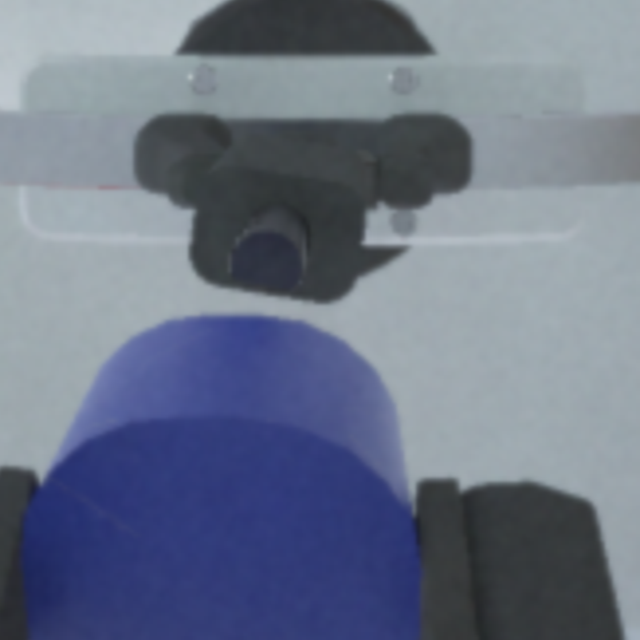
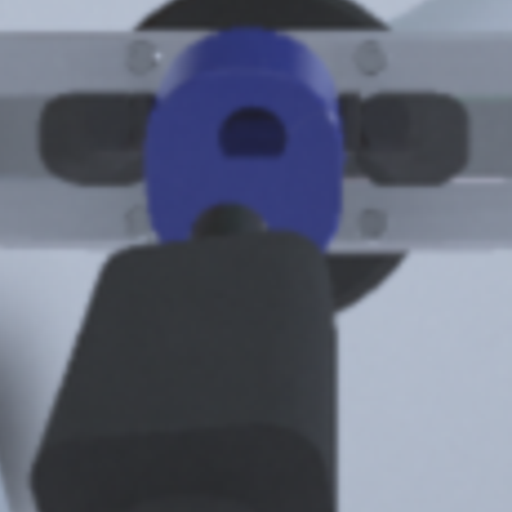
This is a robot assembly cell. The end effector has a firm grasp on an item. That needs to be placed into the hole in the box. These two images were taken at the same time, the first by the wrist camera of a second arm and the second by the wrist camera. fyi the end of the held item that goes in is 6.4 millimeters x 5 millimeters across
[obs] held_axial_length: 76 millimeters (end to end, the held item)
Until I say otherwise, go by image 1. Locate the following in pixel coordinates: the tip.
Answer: [266, 265]
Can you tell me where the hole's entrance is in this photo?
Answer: [225, 418]
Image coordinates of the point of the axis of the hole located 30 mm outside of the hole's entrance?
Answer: [254, 278]
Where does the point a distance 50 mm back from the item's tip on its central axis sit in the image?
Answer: [299, 173]
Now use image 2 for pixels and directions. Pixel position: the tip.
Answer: [230, 237]
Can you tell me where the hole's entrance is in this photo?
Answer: [252, 138]
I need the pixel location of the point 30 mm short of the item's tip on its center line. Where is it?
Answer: [194, 457]
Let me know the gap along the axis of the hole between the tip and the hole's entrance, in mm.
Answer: 28.7 mm
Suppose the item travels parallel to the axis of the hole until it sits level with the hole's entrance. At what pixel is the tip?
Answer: [240, 124]
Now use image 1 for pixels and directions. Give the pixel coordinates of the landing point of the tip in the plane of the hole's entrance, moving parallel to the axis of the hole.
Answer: [243, 396]
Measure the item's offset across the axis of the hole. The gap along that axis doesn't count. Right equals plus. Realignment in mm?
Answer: -0.8 mm
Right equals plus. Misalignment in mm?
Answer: 0.8 mm
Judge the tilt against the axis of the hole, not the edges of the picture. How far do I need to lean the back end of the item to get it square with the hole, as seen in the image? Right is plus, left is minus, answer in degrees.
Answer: -3°
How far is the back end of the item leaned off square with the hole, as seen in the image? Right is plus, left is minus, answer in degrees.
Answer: 3°
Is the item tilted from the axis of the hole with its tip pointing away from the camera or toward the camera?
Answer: toward
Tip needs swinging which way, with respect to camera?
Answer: Away from the camera.
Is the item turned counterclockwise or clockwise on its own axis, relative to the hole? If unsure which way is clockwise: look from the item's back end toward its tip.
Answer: counterclockwise
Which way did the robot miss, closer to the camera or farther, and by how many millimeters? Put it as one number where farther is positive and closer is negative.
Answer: -1.7 mm
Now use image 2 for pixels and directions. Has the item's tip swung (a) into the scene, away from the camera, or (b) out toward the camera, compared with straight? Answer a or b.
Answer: b
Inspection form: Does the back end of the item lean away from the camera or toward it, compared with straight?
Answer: The back end leans 3° away from the camera.
